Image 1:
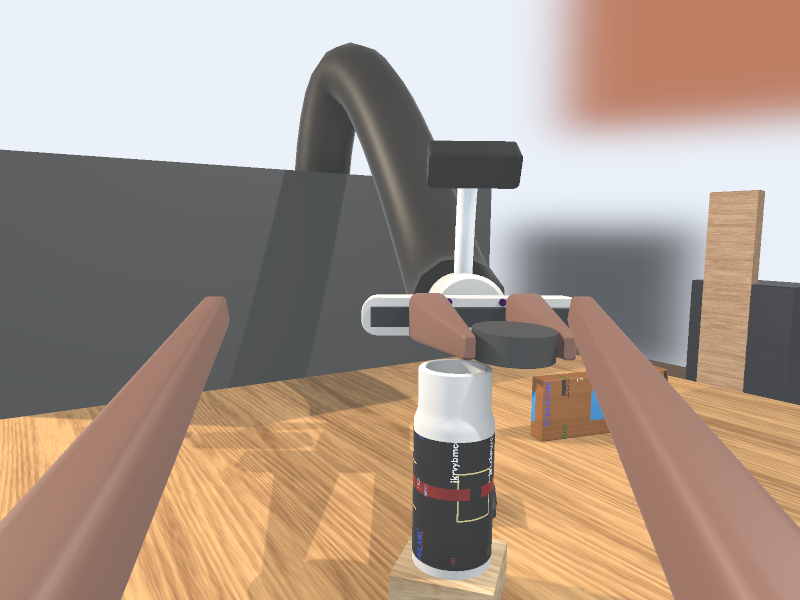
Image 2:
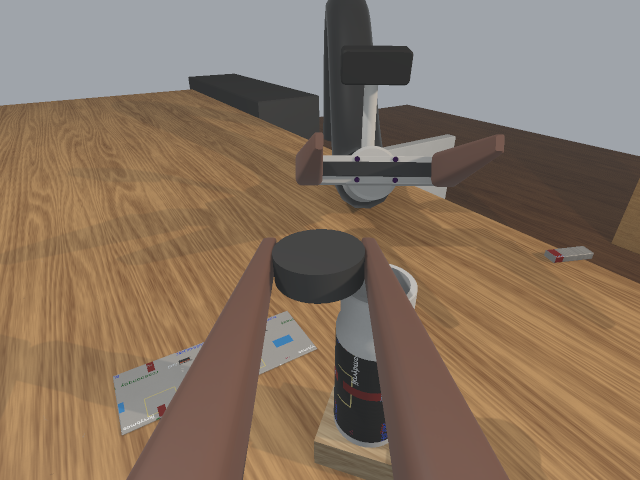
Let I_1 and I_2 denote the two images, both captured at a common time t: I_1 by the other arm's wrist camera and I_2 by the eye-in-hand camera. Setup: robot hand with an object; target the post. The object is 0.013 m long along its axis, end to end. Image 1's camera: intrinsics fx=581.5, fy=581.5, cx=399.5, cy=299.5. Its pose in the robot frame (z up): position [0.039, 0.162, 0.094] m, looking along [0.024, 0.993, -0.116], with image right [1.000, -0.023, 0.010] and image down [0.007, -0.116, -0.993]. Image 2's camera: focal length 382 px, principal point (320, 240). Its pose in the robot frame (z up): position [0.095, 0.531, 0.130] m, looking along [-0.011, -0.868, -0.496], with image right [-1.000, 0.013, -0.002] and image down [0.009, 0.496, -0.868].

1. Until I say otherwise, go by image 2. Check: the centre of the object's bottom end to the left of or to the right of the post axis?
left
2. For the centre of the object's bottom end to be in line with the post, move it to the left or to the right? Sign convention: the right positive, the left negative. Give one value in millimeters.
24.3
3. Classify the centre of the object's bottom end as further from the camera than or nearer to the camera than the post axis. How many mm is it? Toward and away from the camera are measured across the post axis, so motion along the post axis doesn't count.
3.7 mm nearer
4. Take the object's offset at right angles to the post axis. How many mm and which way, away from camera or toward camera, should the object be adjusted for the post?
3.7 mm away from the camera.
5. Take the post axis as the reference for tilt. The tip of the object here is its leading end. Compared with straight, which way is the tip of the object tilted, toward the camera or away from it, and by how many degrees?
Toward the camera, 2°
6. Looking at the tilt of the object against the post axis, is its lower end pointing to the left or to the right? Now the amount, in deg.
2° right
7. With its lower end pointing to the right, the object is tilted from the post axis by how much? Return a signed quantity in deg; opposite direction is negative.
2
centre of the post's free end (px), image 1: (455, 366)
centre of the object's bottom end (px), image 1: (512, 357)
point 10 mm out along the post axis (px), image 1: (455, 343)
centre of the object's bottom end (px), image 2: (319, 276)
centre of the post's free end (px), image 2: (379, 282)
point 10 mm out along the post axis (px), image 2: (381, 261)
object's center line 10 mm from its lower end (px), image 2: (318, 255)
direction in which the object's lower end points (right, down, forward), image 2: [0.03, 0.88, 0.47]
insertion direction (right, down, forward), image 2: [0.00, 0.87, 0.50]
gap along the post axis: 3.6 mm
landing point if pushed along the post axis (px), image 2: (319, 284)
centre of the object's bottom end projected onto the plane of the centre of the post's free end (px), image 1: (512, 366)
